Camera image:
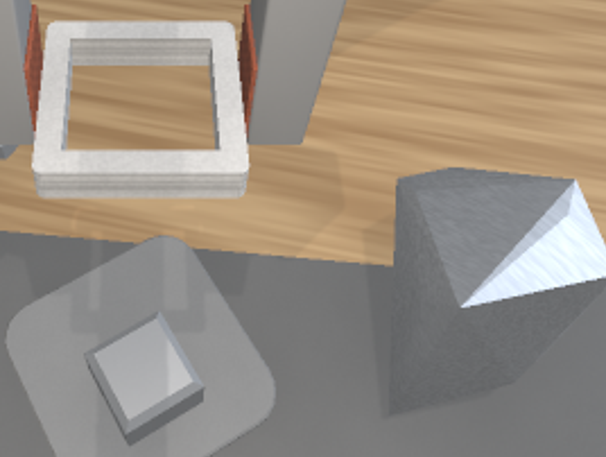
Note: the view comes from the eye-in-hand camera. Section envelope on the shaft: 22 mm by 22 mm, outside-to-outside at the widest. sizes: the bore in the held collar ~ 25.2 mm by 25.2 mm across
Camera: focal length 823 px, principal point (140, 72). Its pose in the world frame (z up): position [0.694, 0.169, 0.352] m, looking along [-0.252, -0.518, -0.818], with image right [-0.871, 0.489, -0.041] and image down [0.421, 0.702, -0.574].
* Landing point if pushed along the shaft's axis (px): (154, 291)
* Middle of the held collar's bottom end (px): (140, 117)

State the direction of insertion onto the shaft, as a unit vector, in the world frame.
[0.00, 0.00, -1.00]
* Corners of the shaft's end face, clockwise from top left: (93, 354), (156, 318), (193, 381), (128, 420)

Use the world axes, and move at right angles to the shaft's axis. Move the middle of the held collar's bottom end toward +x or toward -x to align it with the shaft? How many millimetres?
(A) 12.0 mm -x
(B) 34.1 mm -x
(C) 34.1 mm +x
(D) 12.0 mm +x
D

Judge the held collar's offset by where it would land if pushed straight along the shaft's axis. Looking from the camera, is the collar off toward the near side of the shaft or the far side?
Far side

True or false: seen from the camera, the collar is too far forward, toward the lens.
False

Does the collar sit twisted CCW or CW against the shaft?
It sits twisted 29° CW.

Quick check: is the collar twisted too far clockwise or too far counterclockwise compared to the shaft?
clockwise

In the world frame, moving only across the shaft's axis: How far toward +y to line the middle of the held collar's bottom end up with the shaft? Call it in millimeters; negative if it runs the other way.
15.3

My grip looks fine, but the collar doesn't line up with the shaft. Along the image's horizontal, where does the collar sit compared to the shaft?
To the right of it.

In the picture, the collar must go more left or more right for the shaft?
More left

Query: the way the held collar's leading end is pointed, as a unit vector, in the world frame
[0.10, 0.10, -0.99]

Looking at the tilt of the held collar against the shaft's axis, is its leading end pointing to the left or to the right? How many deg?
Left, 3 deg
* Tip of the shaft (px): (142, 367)

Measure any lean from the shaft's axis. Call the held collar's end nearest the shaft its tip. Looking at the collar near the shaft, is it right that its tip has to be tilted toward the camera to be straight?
No
